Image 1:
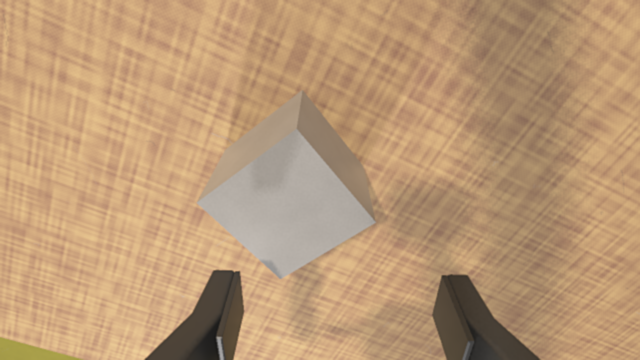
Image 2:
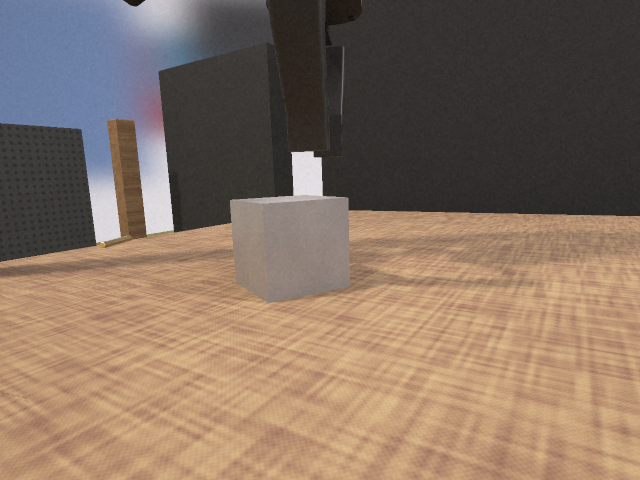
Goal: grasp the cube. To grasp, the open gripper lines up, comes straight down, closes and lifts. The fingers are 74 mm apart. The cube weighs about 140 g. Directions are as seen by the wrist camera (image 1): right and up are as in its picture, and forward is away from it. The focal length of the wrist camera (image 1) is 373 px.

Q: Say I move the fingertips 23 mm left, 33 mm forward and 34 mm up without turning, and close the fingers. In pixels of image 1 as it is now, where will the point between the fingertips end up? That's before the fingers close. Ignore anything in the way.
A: (287, 199)

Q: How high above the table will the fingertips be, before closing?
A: 34 mm

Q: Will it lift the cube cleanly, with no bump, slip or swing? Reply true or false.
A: false
